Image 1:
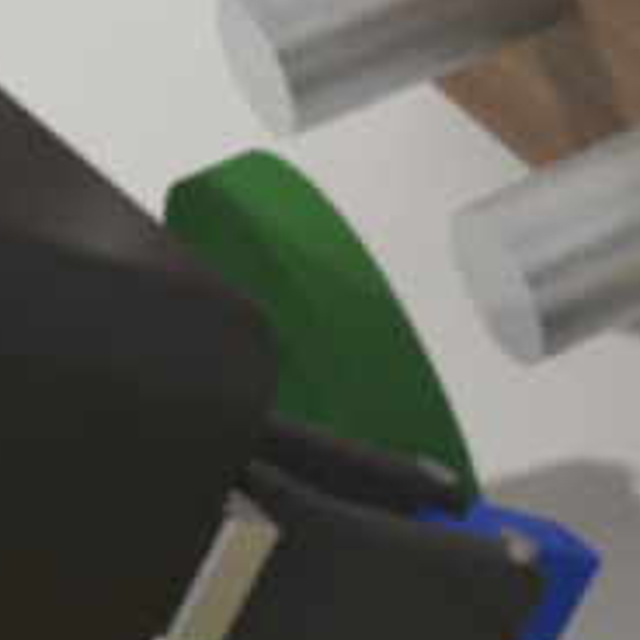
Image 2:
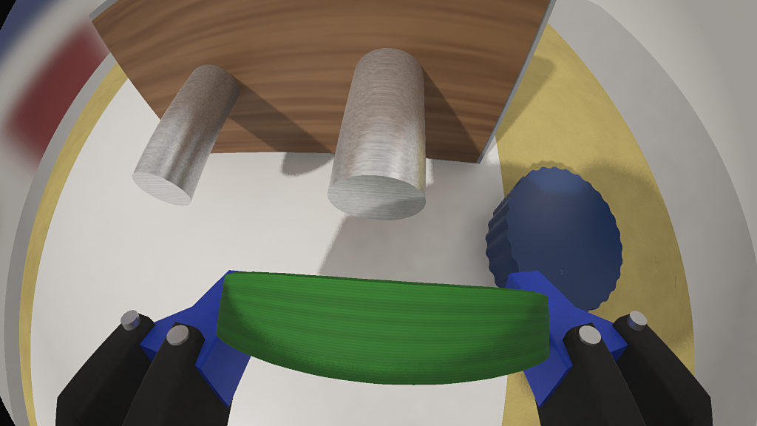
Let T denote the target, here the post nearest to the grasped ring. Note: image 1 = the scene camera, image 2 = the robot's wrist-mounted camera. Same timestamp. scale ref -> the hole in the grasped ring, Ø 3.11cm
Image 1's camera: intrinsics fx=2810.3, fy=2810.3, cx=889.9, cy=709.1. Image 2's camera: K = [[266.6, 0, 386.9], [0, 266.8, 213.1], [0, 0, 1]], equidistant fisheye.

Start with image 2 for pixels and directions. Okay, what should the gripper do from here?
It's lined up and straight, so slide it straight on.
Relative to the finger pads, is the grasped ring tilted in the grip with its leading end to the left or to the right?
Right
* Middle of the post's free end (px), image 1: [495, 287]
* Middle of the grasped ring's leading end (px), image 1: [359, 388]
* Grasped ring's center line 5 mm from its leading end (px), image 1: [322, 406]
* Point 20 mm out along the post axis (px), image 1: [348, 356]
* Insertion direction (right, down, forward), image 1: [0.80, -0.46, 0.38]
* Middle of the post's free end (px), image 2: [376, 201]
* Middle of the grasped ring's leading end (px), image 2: [385, 305]
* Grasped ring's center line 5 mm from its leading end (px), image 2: [383, 330]
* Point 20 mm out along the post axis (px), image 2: [367, 298]
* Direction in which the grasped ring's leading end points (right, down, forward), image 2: [0.07, -0.91, 0.41]
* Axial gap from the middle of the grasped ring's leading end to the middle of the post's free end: 21 mm
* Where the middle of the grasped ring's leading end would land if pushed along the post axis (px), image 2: [391, 207]
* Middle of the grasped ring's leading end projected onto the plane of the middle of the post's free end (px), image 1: [513, 316]
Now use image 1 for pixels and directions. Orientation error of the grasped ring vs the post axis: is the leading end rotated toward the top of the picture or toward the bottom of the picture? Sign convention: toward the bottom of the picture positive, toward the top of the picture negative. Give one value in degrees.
0
